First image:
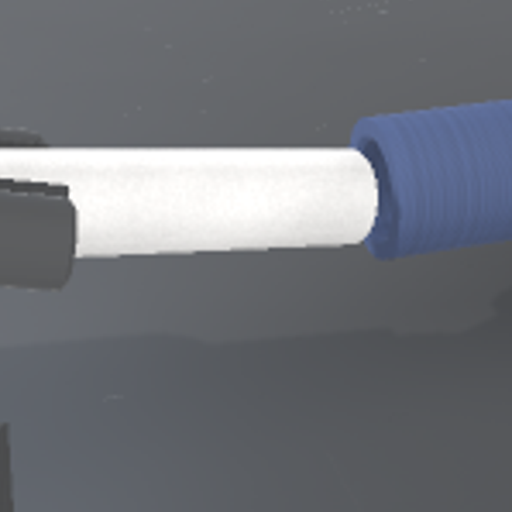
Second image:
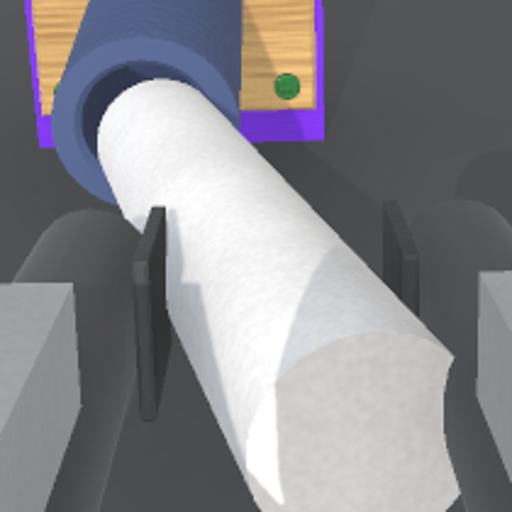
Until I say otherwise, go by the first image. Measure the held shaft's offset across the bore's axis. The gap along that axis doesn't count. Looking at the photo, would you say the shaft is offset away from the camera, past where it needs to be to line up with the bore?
No
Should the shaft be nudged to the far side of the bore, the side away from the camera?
Yes
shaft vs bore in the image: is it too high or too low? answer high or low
low
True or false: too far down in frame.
True
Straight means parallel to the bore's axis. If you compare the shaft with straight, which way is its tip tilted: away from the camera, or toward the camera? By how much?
Away from the camera, 16 degrees
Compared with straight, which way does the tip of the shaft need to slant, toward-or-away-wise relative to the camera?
Toward the camera
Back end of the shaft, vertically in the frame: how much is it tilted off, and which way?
6°, up
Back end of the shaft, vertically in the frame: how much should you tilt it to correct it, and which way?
6°, down
